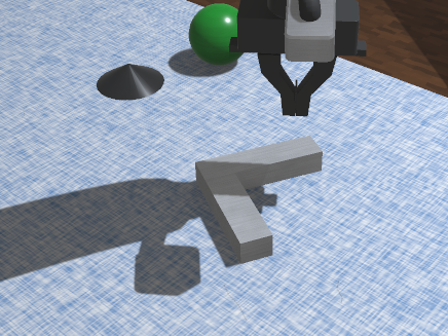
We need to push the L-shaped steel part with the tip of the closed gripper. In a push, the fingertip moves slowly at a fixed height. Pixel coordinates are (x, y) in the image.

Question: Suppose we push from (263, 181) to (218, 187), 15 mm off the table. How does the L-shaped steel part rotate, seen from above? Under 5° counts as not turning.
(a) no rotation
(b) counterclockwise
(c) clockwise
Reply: a
